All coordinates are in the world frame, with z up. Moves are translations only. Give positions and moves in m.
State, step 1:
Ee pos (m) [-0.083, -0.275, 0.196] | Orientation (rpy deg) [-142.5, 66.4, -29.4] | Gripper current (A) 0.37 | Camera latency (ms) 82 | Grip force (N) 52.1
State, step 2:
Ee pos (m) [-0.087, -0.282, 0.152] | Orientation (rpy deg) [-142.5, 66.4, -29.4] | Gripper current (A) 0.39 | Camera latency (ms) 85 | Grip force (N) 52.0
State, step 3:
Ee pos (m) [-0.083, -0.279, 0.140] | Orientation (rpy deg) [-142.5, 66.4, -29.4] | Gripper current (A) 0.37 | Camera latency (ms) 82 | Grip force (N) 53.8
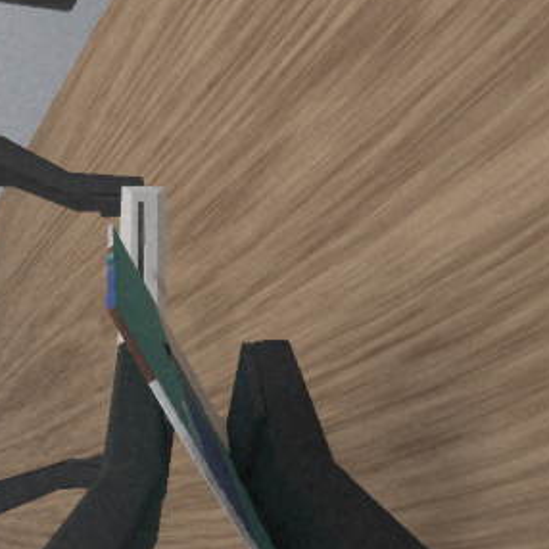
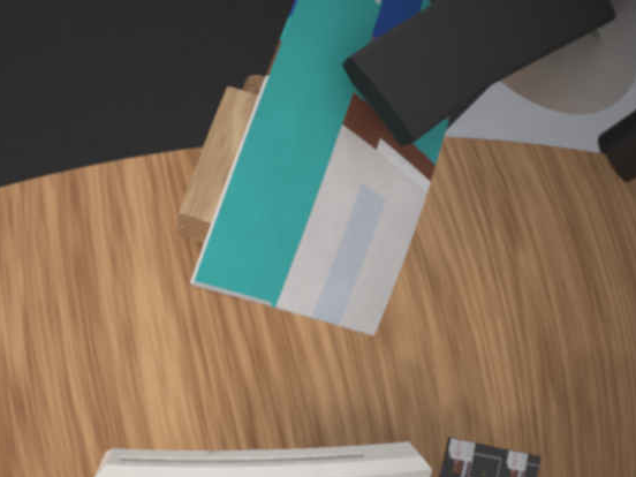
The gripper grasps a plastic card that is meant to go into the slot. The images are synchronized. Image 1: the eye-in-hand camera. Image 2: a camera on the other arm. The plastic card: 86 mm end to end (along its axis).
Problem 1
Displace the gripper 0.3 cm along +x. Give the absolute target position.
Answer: [-0.080, -0.279, 0.140]
